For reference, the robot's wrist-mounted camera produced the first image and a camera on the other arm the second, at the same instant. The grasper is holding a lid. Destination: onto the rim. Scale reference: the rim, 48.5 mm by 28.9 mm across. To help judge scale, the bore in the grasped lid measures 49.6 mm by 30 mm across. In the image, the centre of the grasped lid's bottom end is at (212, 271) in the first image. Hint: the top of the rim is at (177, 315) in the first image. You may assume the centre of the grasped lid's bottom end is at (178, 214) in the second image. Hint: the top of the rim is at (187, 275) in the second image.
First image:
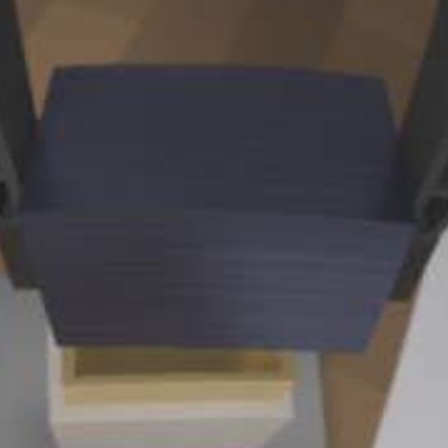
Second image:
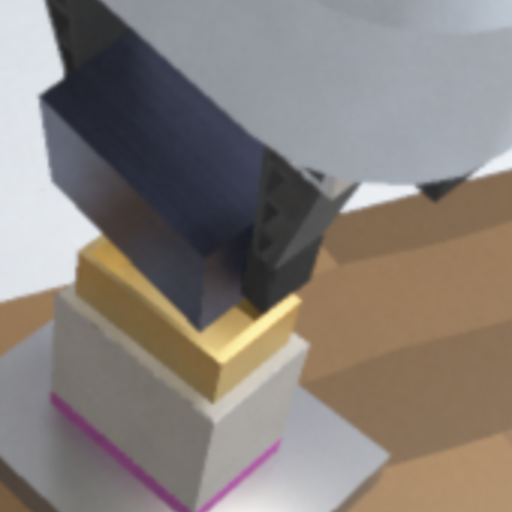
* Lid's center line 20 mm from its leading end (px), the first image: (215, 197)
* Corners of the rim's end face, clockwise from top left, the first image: (60, 255), (285, 255), (297, 380), (60, 385)
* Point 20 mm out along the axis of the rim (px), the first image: (188, 275)
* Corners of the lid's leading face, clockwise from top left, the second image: (51, 182), (158, 105), (311, 247), (199, 334)
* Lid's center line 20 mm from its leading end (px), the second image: (179, 167)
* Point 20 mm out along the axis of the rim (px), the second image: (196, 218)
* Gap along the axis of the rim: 0.0190 m
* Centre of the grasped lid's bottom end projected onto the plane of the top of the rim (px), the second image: (170, 267)
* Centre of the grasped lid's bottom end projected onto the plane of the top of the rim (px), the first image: (199, 309)
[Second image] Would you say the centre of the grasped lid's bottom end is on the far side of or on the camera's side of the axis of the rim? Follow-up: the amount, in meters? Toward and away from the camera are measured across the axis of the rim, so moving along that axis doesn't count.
0.0016 m to the far side
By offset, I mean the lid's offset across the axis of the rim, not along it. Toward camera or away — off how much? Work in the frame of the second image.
1.6 mm away from the camera.
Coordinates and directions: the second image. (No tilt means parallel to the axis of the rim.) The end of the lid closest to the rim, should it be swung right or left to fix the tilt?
It should be swung left.
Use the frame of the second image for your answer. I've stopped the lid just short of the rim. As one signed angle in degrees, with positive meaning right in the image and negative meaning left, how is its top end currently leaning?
-3°
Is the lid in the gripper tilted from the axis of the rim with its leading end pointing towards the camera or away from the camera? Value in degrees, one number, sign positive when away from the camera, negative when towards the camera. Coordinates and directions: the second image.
14
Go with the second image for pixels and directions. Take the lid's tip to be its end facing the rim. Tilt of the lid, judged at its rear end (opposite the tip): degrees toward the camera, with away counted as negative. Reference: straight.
14°
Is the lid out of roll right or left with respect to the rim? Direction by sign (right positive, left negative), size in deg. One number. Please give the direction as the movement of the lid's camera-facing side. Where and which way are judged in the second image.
-5
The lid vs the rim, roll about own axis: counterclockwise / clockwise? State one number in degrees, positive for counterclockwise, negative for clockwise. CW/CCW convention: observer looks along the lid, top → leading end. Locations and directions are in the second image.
-5
